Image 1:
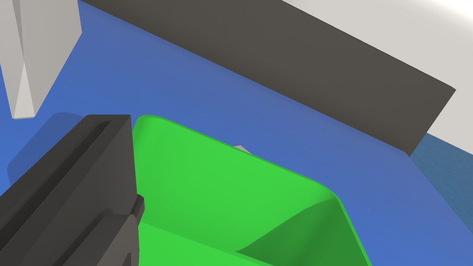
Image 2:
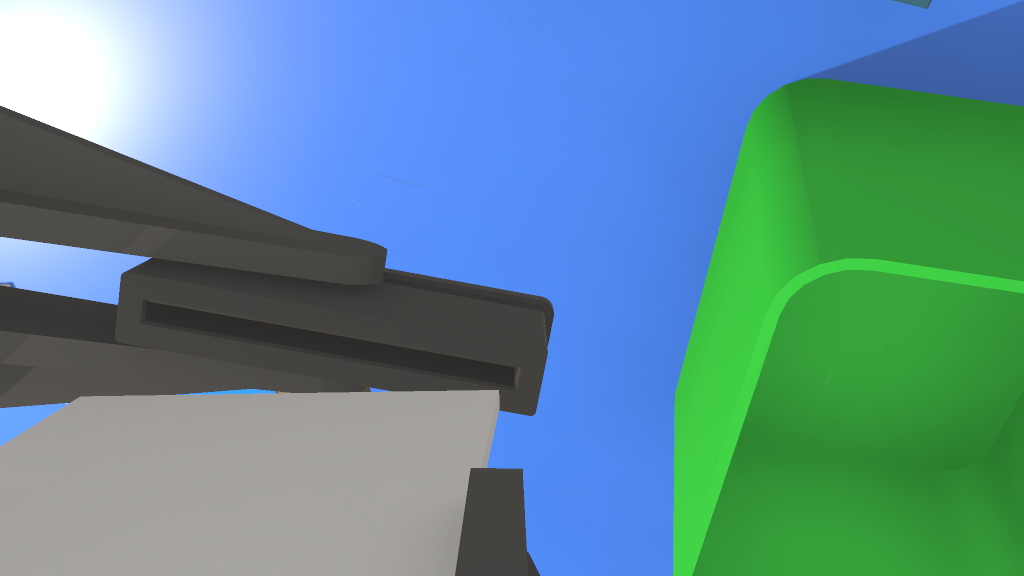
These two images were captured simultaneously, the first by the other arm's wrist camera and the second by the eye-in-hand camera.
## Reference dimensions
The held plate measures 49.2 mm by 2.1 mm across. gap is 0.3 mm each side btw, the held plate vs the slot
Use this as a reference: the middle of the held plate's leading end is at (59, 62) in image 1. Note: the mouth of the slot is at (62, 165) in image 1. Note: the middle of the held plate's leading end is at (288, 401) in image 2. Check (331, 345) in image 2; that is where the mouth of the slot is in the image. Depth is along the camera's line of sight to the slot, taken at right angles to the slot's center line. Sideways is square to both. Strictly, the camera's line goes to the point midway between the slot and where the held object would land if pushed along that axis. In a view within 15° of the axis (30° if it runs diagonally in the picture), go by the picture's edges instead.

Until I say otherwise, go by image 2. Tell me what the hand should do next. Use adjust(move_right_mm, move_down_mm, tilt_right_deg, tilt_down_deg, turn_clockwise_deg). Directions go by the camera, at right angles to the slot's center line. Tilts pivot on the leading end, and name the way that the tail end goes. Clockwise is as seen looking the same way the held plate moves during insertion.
adjust(1.9, -1.9, 3, 2, 12)

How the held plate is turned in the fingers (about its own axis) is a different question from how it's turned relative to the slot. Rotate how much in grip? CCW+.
-2.7°
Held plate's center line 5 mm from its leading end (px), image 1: (53, 27)
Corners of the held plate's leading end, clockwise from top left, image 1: (71, 34), (82, 33), (35, 118), (12, 120)
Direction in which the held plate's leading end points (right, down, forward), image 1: [0.02, 0.93, 0.38]
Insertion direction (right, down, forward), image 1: [0.00, 0.94, 0.33]
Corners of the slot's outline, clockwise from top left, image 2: (145, 301), (517, 368), (514, 387), (143, 321)
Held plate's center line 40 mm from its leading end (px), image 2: (142, 561)
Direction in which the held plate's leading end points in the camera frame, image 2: [0.05, -0.19, 0.98]
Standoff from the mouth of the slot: 17 mm
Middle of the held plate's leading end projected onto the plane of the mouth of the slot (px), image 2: (317, 358)
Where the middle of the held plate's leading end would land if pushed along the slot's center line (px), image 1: (73, 169)
